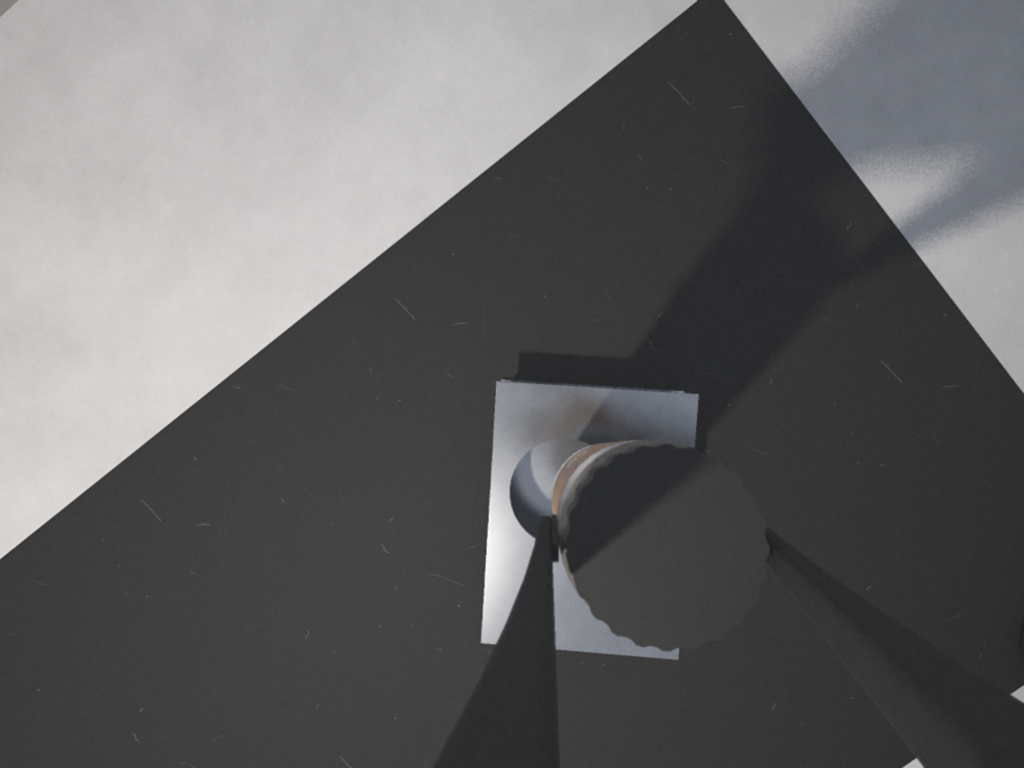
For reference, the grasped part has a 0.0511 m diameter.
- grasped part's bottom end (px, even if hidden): (606, 499)
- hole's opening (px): (564, 493)
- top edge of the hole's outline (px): (564, 438)
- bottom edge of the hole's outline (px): (563, 547)
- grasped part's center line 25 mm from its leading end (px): (613, 504)
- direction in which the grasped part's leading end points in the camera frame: [0.03, 0.12, 0.99]
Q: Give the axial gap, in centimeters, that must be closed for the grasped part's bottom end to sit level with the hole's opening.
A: Unclear when looking along the axis: about 1.10 to 3.90 cm. A look from the side would settle it.
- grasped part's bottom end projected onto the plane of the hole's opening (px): (601, 486)
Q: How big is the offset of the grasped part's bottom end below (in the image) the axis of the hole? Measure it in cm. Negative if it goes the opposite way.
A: -0.34
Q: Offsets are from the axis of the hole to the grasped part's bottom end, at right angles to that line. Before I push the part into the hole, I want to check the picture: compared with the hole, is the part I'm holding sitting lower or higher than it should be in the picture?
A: higher
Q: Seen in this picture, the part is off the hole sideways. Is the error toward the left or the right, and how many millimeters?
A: Toward the right, 18.6 mm
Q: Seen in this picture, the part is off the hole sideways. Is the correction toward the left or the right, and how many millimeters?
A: Toward the left, 18.6 mm
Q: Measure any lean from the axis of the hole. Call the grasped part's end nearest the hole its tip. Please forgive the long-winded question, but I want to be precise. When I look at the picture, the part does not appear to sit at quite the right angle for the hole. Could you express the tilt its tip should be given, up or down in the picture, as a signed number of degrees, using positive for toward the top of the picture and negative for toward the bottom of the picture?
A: +9.2°
